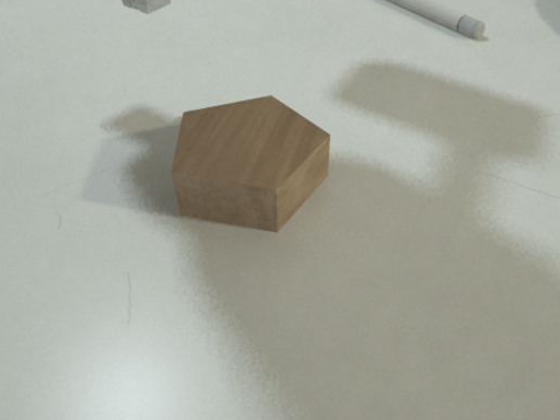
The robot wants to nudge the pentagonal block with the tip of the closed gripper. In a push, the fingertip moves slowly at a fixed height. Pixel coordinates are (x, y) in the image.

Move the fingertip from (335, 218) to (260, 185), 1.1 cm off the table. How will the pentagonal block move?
It slides, and turns clockwise by about 15° (seen from above).
